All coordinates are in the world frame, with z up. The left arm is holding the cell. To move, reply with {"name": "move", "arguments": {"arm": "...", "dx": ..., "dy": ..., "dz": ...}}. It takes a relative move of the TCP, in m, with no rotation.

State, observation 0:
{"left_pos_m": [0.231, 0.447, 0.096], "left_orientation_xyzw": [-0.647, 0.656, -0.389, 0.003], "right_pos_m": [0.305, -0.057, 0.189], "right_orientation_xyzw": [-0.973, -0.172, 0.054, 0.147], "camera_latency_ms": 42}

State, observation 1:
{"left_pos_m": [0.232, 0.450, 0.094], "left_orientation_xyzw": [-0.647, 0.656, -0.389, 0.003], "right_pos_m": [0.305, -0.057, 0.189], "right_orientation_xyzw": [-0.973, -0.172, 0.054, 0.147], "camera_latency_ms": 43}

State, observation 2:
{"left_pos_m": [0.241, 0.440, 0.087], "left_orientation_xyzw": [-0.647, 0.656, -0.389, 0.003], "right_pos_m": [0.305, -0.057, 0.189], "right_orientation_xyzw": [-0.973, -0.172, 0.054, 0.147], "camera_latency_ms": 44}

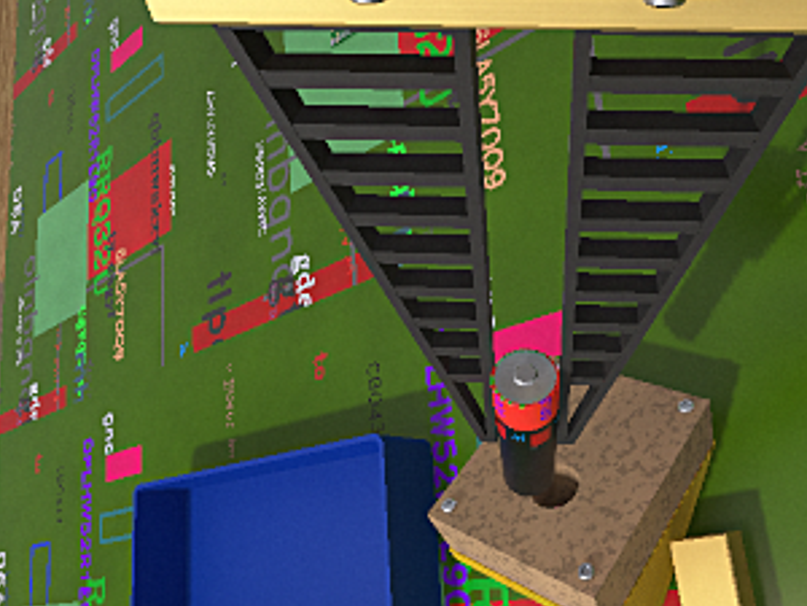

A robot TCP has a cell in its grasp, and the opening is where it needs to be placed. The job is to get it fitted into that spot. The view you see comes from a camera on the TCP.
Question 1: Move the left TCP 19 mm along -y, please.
{"name": "move", "arguments": {"arm": "left", "dx": 0.000, "dy": -0.019, "dz": 0.000}}
